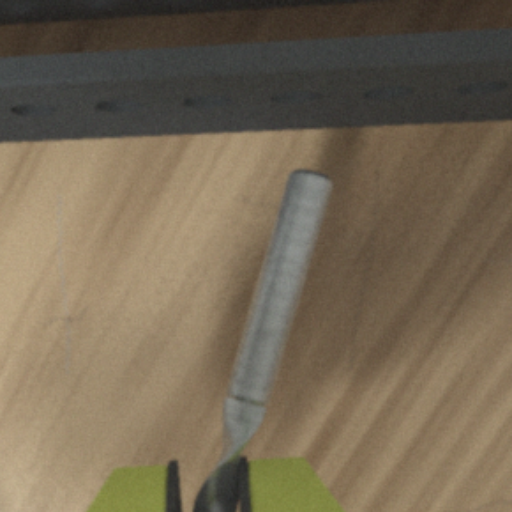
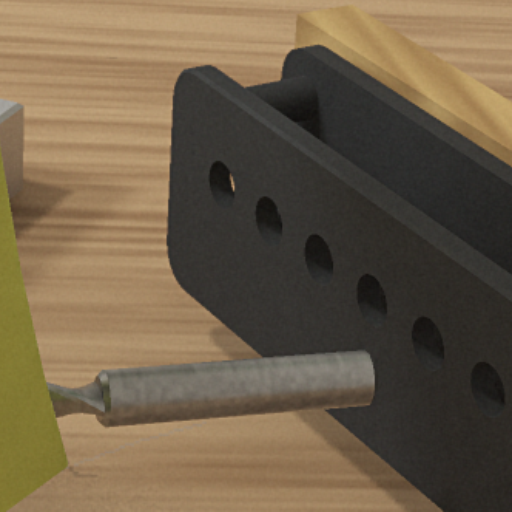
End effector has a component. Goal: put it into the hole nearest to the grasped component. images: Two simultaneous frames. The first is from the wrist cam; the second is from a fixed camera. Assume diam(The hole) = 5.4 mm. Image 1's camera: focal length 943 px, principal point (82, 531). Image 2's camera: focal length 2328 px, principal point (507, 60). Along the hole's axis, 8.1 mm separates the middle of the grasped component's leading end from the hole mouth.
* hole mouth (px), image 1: (295, 97)
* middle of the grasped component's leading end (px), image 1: (312, 175)
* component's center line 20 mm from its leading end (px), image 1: (260, 351)
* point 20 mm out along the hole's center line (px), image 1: (290, 285)
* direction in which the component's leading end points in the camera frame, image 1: [0.25, -0.95, -0.18]
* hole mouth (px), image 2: (427, 343)
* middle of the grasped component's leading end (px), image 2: (370, 377)
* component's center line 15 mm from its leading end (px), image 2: (216, 389)
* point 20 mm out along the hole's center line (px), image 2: (250, 393)
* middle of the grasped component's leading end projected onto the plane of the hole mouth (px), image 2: (440, 357)
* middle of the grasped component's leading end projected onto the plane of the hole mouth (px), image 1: (314, 97)
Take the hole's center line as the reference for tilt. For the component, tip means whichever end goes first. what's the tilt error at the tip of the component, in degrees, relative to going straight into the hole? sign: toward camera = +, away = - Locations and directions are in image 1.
-4°
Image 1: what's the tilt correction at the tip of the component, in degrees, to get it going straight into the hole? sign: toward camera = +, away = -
+4°
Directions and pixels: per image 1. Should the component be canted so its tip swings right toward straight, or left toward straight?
Left
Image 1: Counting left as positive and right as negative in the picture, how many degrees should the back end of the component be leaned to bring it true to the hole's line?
-15°
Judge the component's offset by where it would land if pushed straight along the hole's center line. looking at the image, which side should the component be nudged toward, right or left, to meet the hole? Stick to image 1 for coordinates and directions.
left
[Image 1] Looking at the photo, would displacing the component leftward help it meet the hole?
Yes
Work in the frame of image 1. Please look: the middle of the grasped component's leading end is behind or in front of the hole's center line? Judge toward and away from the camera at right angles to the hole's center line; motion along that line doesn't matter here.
behind
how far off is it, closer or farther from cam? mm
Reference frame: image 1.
farther, 1 mm
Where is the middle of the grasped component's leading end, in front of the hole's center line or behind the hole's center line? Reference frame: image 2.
in front
